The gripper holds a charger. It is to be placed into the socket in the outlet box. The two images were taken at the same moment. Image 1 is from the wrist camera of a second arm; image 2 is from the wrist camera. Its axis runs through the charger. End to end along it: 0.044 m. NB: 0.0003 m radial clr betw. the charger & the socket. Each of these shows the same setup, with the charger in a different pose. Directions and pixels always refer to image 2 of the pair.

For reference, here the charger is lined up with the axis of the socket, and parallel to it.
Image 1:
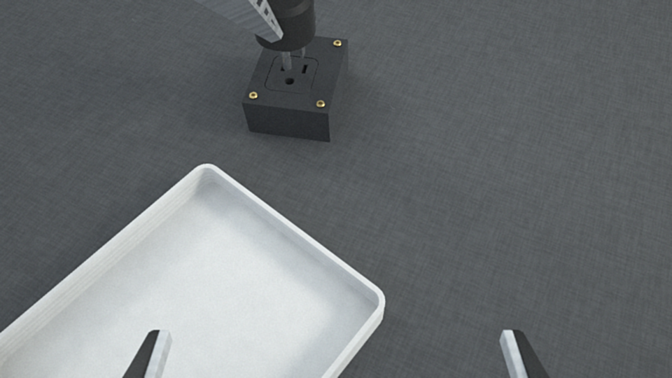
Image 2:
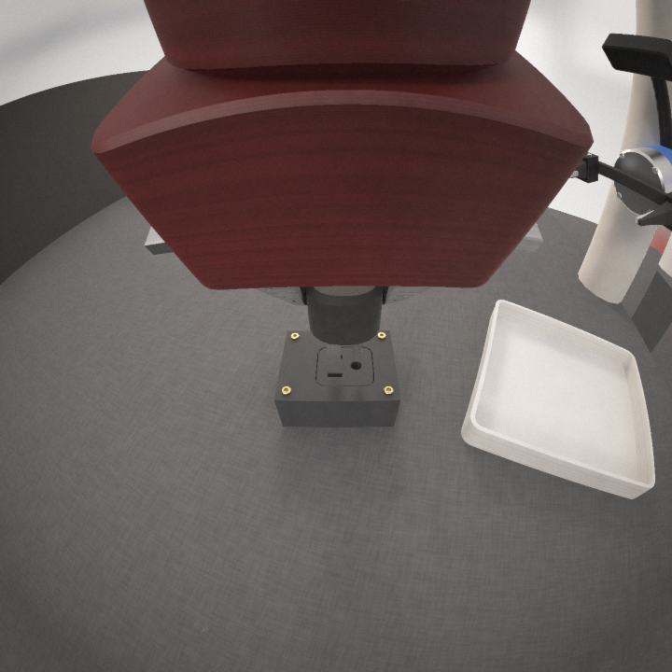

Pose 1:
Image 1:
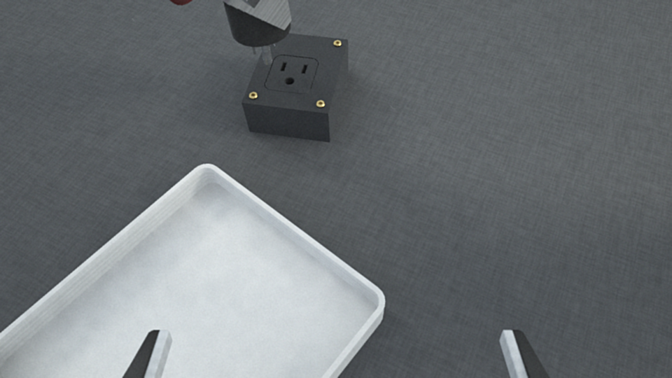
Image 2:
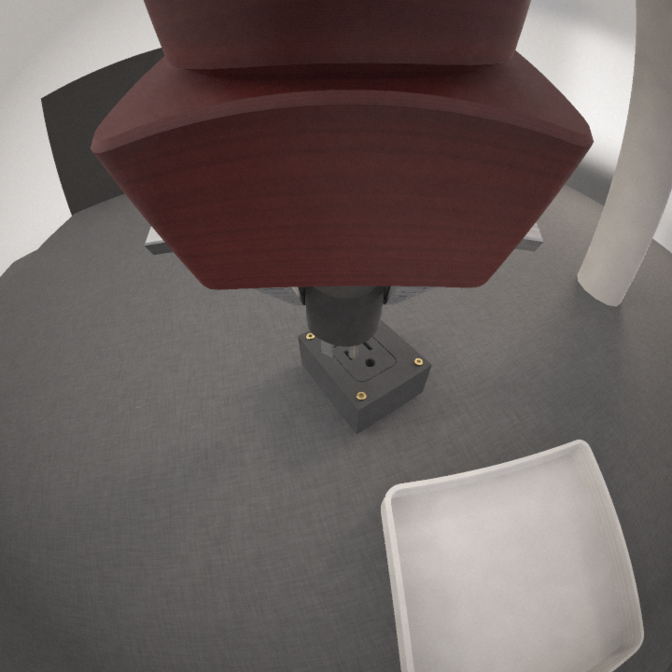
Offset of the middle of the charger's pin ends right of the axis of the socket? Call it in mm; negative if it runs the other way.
-11

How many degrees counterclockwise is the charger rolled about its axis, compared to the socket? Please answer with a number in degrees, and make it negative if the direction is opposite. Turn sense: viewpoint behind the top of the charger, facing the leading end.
24

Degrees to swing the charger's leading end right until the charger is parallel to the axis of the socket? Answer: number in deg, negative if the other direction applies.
1

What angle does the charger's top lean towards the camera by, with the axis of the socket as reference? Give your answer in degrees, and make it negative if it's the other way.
1

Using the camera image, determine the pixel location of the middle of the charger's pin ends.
(343, 350)

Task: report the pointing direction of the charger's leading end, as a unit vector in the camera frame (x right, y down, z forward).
[0.00, 0.71, 0.71]

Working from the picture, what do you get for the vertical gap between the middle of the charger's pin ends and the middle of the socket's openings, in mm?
12

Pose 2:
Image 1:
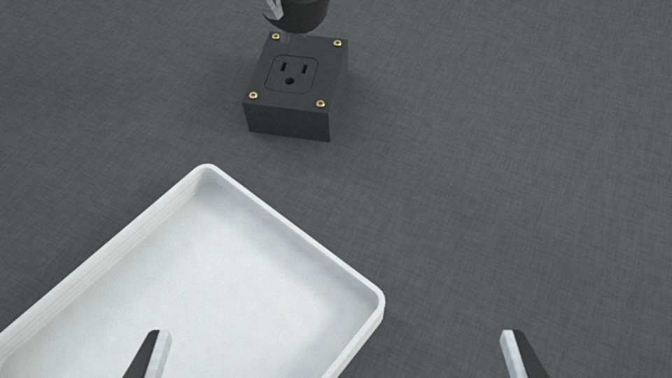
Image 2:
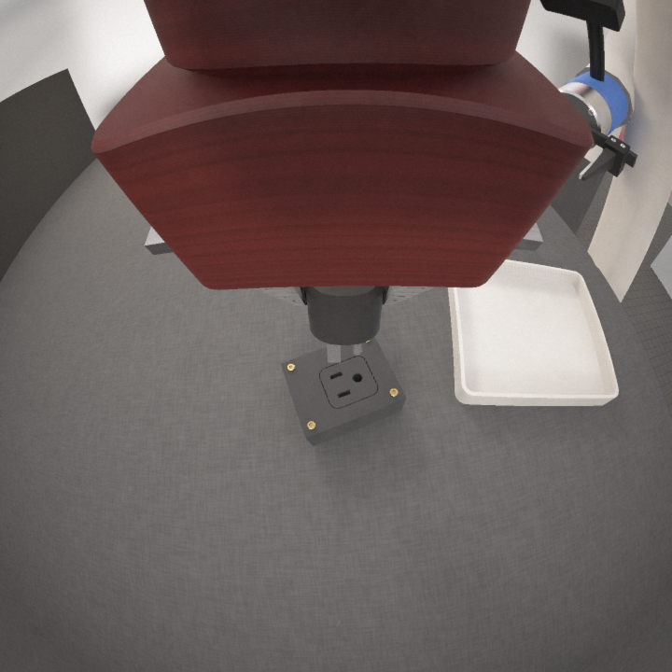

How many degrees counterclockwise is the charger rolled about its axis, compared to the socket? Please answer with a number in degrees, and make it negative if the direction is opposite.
-21

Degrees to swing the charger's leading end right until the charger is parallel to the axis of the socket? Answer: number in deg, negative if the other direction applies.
5

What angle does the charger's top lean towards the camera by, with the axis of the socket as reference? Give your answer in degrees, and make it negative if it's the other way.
-15

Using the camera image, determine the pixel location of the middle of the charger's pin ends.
(344, 352)

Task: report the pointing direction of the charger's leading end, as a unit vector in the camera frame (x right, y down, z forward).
[0.02, 0.73, 0.69]

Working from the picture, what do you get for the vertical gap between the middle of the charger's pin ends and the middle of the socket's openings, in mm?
30
